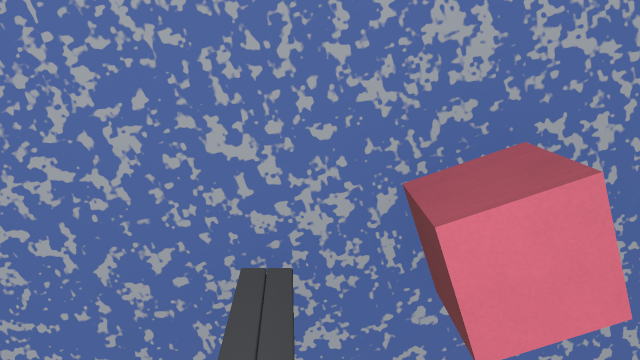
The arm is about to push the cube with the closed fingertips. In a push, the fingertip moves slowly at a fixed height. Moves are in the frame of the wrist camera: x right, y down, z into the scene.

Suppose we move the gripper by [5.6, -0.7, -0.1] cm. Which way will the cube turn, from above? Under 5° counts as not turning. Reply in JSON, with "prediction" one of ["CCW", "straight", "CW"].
{"prediction": "CCW"}
